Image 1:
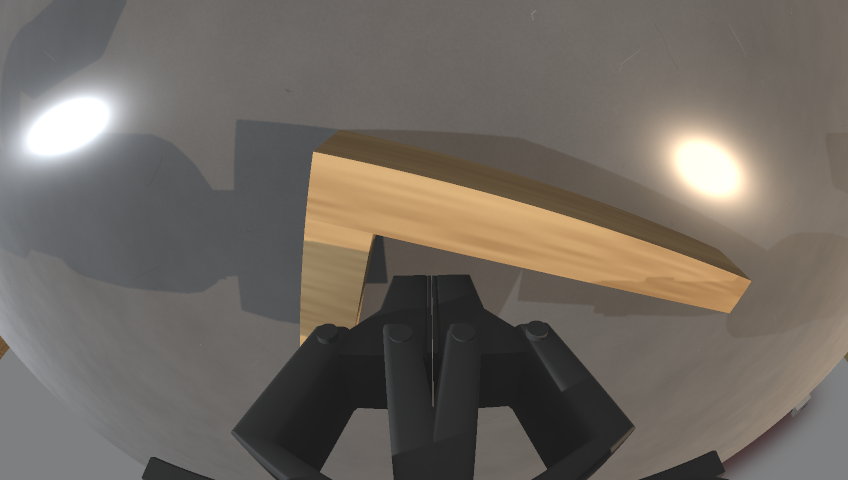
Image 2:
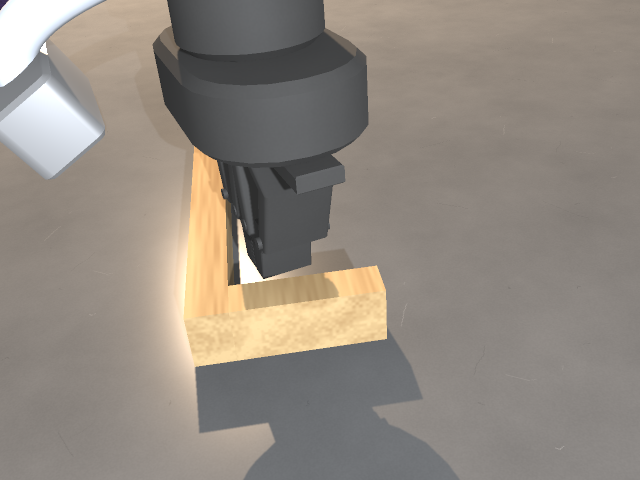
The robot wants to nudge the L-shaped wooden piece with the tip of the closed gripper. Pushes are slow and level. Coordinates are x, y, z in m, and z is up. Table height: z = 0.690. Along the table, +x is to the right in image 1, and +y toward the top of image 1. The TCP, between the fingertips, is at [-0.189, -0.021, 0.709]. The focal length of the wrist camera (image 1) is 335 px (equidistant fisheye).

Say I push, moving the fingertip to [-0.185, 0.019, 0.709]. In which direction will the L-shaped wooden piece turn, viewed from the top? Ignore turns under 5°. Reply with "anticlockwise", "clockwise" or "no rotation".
clockwise

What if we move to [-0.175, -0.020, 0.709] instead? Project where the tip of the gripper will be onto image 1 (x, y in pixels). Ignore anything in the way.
[480, 302]

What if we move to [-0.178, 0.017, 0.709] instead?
[481, 172]

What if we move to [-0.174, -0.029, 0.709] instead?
[480, 324]
